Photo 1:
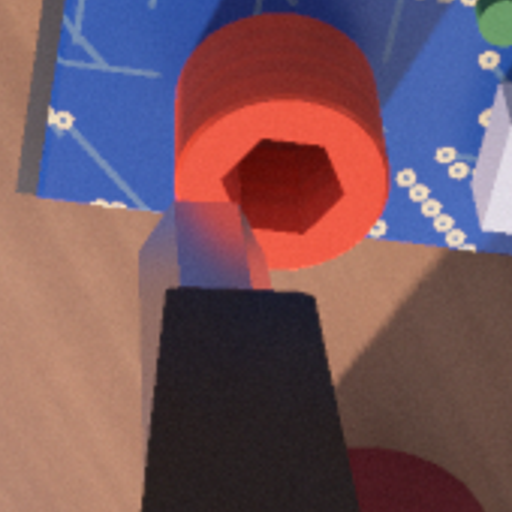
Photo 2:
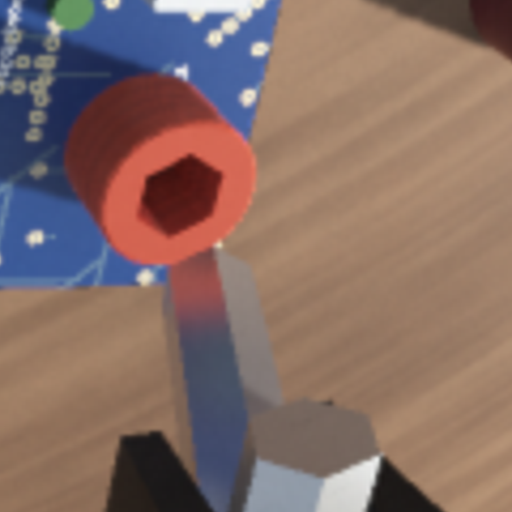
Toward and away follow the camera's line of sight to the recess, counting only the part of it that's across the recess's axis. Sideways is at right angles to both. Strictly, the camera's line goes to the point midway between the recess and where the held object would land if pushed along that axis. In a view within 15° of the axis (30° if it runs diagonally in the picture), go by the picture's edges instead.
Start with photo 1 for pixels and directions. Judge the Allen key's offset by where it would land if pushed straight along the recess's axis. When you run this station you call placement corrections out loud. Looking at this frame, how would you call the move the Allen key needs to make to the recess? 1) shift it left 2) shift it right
2

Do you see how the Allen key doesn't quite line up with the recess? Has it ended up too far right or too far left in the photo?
It's ended up too far left.

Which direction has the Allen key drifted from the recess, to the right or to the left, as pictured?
It has drifted to the left.

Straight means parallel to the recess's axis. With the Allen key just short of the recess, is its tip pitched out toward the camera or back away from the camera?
Back away from the camera

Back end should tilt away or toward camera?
away

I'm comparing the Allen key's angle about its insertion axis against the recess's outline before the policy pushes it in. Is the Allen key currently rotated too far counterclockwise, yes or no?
Yes.
